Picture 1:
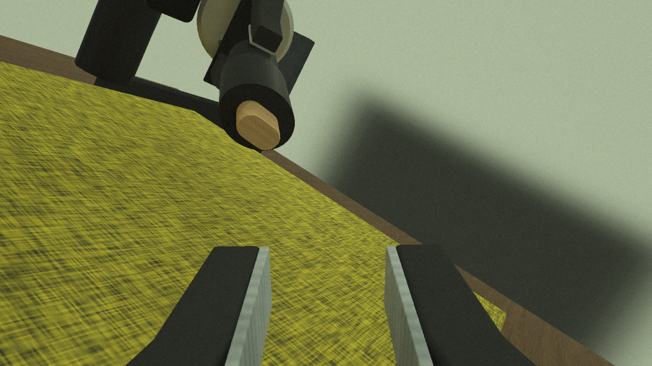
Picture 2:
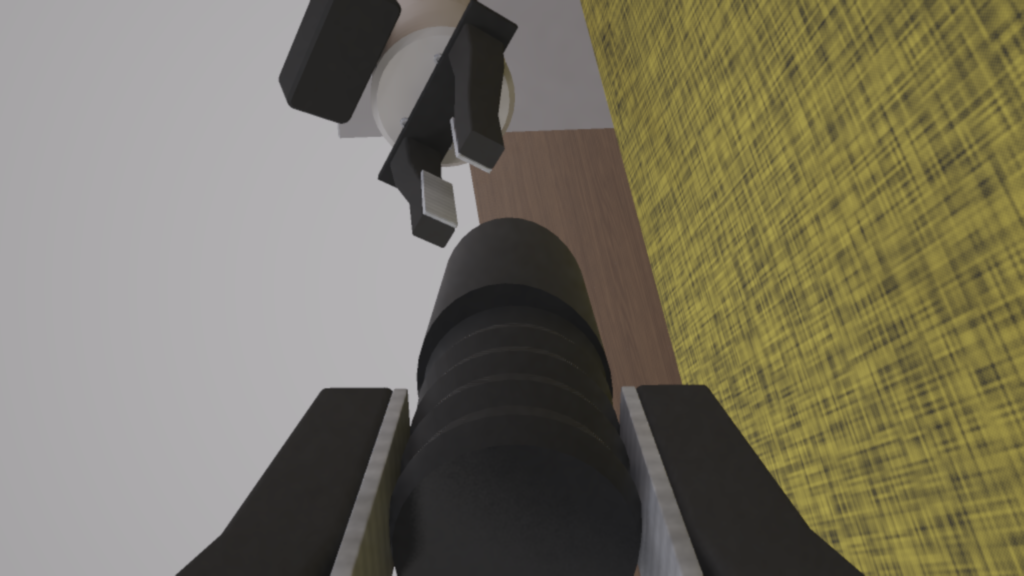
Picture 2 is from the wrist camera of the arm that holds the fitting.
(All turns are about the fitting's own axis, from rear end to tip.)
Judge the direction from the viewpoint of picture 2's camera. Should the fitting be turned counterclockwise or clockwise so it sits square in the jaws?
clockwise
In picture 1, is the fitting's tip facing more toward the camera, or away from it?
toward
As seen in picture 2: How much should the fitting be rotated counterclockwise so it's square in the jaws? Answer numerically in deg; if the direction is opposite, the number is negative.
-13
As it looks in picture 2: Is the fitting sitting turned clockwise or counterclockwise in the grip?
counterclockwise
